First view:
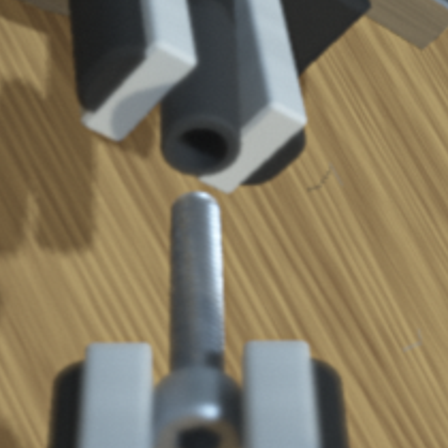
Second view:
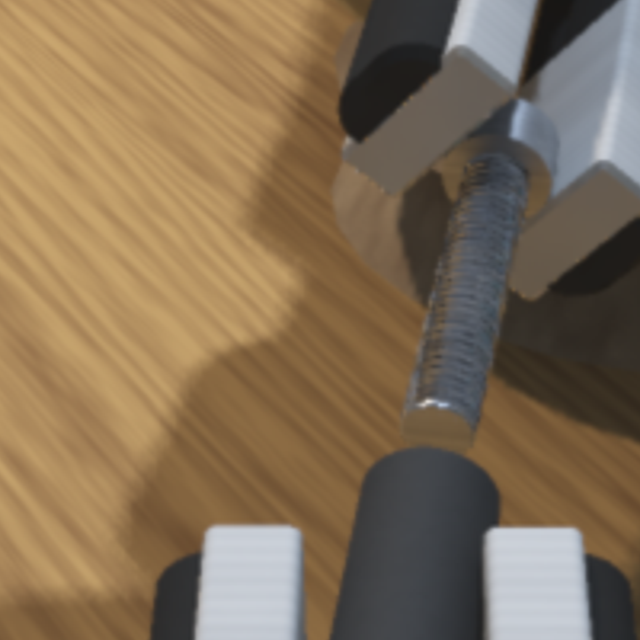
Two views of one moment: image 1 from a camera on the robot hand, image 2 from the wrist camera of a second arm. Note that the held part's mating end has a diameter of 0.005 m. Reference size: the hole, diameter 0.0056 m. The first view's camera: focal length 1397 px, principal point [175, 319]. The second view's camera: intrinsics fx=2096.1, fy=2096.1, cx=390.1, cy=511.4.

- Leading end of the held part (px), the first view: [195, 210]
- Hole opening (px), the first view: [200, 148]
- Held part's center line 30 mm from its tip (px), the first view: [197, 438]
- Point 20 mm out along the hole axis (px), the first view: [203, 291]
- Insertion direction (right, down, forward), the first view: [0.00, -0.74, 0.67]
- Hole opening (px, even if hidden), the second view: [431, 494]
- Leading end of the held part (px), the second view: [436, 433]
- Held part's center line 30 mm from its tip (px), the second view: [505, 140]
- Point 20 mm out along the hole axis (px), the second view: [467, 286]
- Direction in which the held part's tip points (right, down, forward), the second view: [-0.18, 0.72, -0.67]
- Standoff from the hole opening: 7.3 mm
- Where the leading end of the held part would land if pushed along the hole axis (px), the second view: [422, 514]
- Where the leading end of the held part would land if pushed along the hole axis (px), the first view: [194, 161]
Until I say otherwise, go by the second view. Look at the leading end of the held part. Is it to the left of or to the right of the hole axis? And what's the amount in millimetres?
Left, 0.3 mm
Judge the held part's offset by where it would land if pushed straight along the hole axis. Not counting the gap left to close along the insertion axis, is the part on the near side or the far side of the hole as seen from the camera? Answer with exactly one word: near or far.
far
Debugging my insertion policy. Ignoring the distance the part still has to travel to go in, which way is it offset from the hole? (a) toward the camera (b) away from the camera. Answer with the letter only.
b
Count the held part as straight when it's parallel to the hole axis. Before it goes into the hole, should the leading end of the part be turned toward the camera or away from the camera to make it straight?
toward
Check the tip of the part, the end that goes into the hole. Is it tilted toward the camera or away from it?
Away from it
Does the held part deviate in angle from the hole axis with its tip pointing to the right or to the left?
Left
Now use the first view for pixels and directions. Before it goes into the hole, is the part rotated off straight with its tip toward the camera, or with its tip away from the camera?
It's rotated with its tip away from the camera.
